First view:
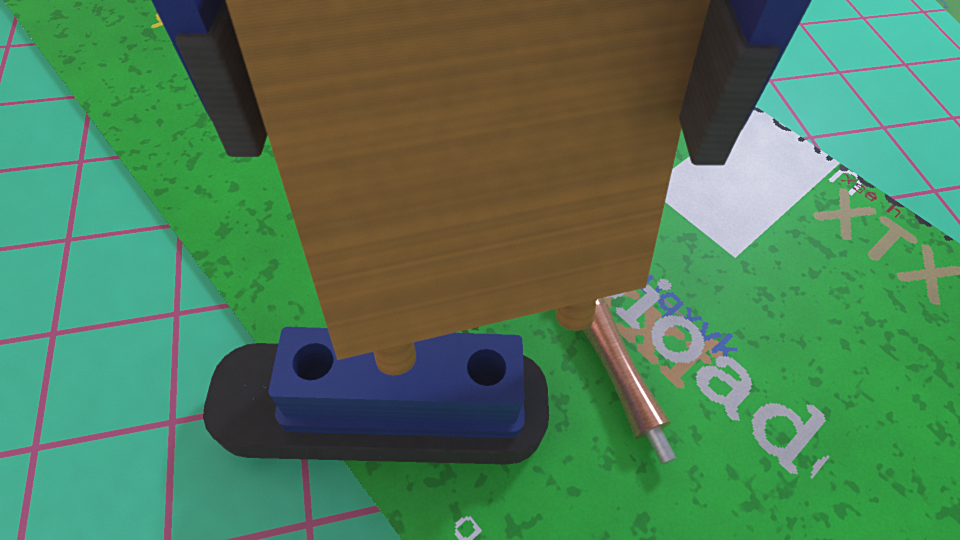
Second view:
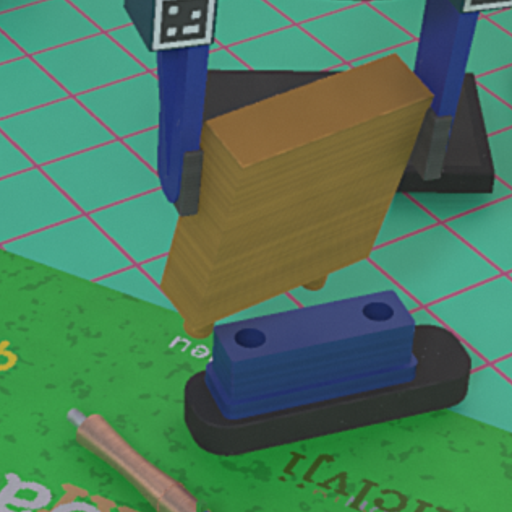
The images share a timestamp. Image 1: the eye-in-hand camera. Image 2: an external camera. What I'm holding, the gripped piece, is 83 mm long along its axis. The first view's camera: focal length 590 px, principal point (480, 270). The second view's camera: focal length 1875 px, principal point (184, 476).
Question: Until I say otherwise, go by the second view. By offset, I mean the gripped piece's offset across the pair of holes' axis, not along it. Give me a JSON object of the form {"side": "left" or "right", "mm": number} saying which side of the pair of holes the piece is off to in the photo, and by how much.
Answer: {"side": "left", "mm": 19}

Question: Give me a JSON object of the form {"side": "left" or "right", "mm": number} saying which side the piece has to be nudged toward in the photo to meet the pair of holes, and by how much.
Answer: {"side": "right", "mm": 19}

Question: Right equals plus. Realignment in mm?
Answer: 19 mm

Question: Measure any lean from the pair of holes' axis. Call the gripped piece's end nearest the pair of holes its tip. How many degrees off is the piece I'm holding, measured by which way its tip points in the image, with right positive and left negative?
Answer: -10.8°

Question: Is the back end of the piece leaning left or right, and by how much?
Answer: Right, 10.8°

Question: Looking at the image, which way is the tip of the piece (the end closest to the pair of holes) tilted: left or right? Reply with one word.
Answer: left

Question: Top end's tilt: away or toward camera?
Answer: toward

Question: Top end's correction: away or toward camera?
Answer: away

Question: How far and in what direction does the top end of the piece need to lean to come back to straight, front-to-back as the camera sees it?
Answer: 11.8° away from the camera

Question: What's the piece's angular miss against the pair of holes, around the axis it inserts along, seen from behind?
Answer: 16.3 degrees counterclockwise

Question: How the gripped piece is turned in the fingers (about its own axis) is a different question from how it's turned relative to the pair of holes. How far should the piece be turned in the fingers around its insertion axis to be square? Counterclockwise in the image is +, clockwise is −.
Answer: -16.3°

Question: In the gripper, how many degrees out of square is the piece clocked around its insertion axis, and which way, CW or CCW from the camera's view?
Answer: 16.3° CCW

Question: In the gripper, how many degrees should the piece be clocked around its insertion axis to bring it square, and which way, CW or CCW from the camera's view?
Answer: 16.3° CW

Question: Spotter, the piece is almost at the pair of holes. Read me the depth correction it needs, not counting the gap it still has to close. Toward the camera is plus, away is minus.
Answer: -9 mm

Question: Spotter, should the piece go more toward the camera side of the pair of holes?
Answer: No

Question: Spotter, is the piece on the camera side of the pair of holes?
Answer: Yes
